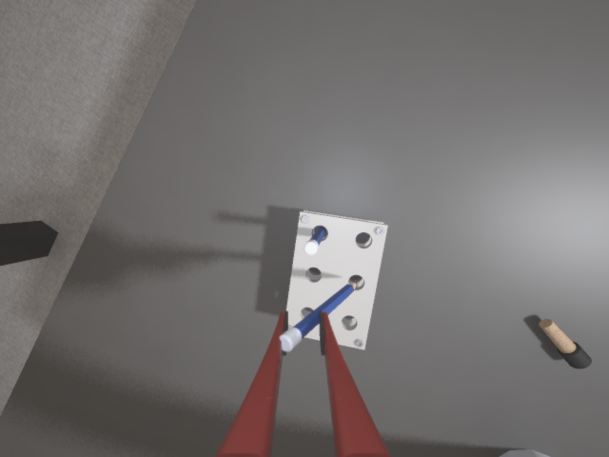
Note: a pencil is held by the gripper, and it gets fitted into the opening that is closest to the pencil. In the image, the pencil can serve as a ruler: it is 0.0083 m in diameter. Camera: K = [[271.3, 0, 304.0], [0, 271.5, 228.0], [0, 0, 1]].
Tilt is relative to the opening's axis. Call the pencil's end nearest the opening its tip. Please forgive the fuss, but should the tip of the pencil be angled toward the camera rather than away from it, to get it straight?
Yes
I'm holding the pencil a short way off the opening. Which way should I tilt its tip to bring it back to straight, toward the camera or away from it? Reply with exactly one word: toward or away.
toward
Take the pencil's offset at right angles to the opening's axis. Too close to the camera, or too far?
Too close.
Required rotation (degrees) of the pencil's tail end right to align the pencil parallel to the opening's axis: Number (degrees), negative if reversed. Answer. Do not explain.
+20.8
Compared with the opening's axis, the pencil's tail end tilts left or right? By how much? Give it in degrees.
20.8° left
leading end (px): x=356, y=282
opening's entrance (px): x=356, y=282
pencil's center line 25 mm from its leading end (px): x=345, y=292
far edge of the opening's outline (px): x=357, y=290
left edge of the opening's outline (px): x=348, y=283
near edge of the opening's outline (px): x=355, y=275
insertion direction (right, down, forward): [0.14, -0.12, 0.98]
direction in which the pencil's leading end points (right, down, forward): [0.49, -0.10, 0.87]
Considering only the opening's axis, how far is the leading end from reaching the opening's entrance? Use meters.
Can't tell exactly at this size: about 0.000 to 0.022 m. A closer look would settle it.
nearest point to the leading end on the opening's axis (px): x=356, y=287
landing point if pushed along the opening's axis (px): x=355, y=278
